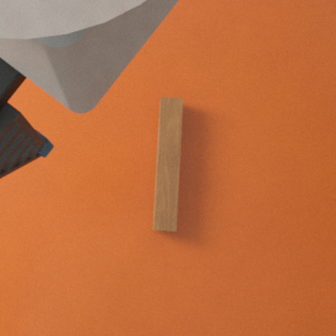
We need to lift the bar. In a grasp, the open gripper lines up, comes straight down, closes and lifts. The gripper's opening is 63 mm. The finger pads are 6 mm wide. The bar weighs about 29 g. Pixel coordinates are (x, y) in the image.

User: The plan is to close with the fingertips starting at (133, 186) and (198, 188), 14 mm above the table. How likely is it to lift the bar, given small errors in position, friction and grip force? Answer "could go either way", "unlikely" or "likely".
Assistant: likely
